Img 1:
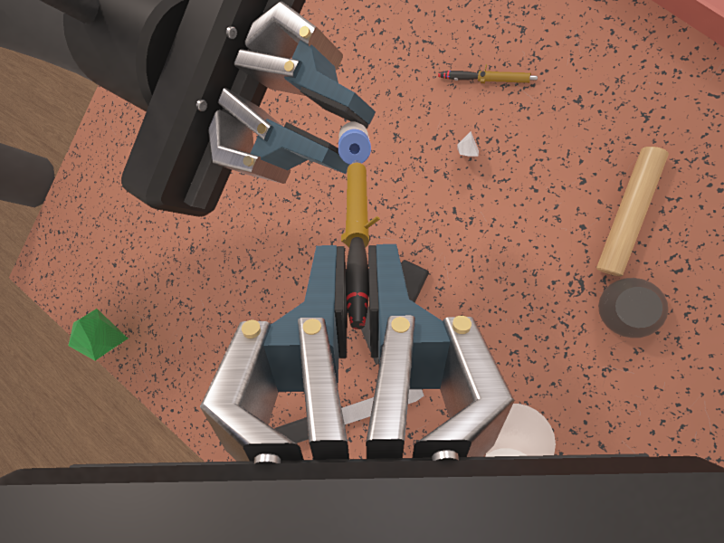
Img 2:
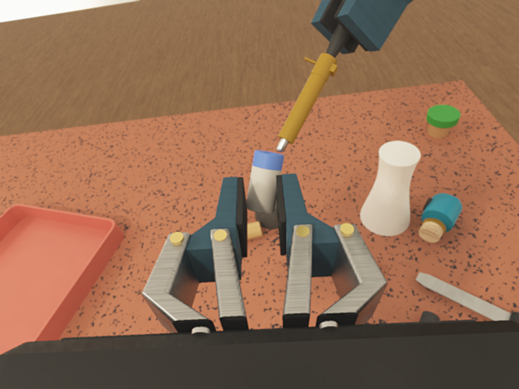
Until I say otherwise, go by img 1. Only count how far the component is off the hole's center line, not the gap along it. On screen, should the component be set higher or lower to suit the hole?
higher
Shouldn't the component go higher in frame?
Yes
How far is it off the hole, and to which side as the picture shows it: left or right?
0.8 mm to the right
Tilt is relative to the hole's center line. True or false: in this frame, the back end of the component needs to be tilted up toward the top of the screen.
True
